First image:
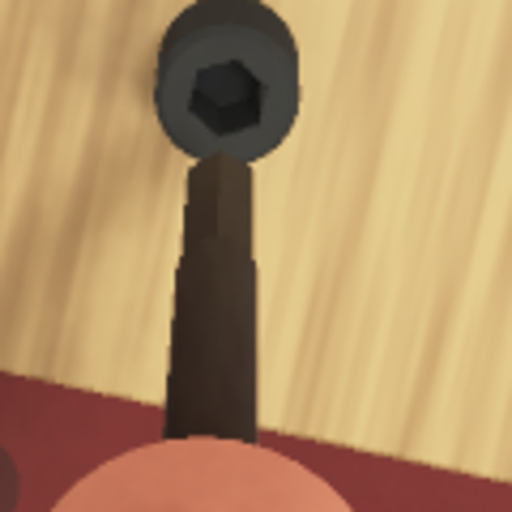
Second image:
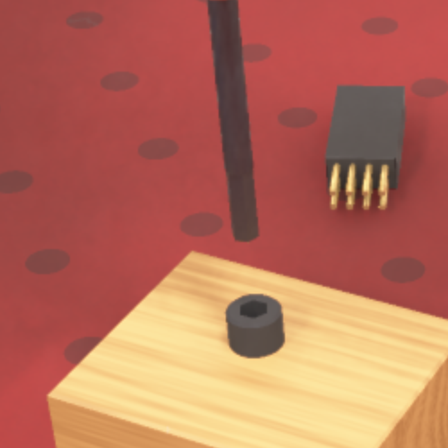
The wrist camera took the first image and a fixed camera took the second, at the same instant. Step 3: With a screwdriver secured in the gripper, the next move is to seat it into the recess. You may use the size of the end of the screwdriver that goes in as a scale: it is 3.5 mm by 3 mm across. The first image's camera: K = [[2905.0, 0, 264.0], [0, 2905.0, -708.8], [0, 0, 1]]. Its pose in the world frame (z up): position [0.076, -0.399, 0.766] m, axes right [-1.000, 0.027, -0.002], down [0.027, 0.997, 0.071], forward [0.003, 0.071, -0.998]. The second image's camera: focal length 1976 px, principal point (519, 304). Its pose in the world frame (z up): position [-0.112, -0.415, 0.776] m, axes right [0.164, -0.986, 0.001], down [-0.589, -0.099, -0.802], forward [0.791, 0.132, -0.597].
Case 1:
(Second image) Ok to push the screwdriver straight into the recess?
Not yet. Twist the screwdriver 12.7° clockwise, as seen from its rear end. Then guide it straight in.
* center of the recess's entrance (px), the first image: (227, 98)
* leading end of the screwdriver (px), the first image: (220, 186)
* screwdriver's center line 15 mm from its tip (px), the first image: (214, 327)
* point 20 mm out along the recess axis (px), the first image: (220, 264)
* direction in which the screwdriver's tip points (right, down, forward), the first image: [0.00, -0.07, 1.00]
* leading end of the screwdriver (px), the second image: (245, 235)
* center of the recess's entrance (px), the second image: (253, 308)
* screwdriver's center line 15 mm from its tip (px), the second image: (235, 131)
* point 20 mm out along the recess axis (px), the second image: (240, 175)
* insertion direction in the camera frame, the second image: [0.00, 0.80, 0.60]
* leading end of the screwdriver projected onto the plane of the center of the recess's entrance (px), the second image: (253, 307)
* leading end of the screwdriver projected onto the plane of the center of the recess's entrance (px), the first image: (224, 100)
